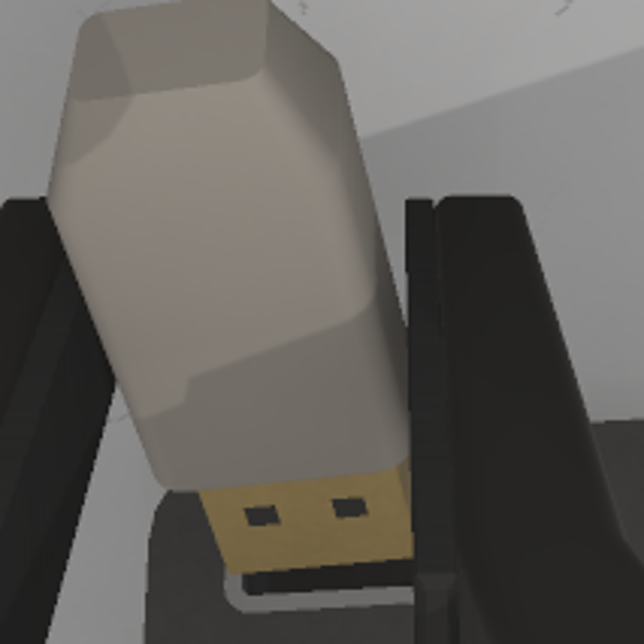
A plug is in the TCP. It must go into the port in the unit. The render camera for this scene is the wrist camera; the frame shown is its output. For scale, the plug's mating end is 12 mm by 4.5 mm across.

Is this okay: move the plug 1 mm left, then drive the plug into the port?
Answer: No. That move goes the wrong way. Swing the plug's tail end 9° right and 5° to the far side, pivoting on its tip. Turn it 4° counterclockwise, as seen from its tail end. Move the plug 1 mm right. Then guide it straight in.
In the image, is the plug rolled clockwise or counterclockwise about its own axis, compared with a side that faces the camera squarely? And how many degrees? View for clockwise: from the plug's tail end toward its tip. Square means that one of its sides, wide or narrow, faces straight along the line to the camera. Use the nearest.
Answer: 17° clockwise
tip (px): (325,533)
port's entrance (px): (343,552)
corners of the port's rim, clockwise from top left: (241,523), (440,511), (449,584), (242,596)
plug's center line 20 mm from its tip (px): (256,320)
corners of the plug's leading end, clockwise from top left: (232,508), (419,490), (422,559), (228,577)
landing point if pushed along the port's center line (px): (325,546)
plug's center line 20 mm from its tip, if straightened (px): (312,291)
